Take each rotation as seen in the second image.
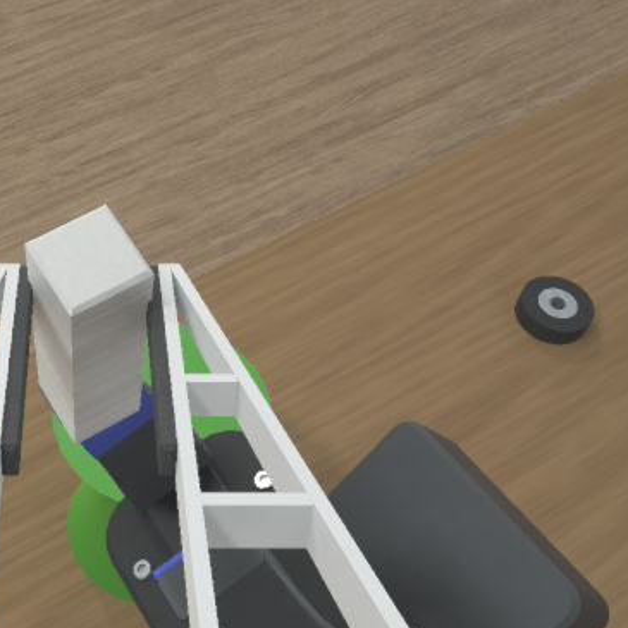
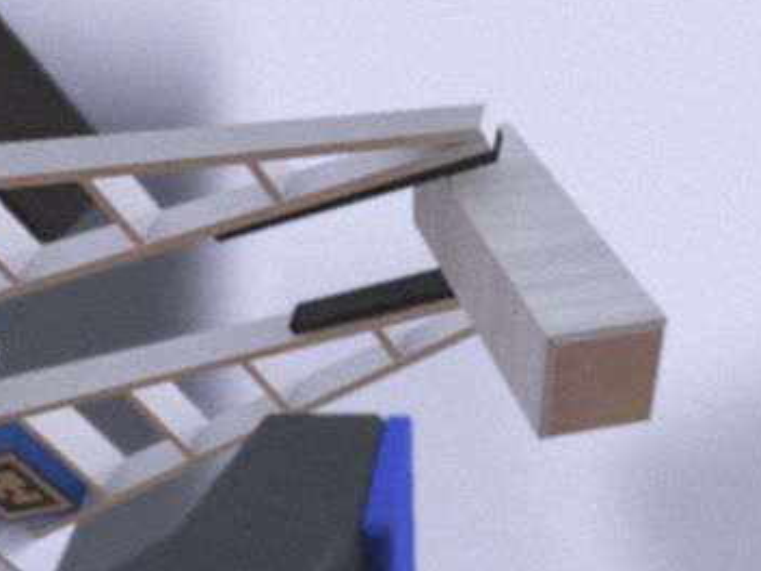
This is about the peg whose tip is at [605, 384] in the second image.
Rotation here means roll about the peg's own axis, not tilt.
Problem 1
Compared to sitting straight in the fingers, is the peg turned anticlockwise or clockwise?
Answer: clockwise
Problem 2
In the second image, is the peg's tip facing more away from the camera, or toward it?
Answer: toward
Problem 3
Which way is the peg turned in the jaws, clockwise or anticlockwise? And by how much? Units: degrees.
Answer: clockwise, 30 degrees
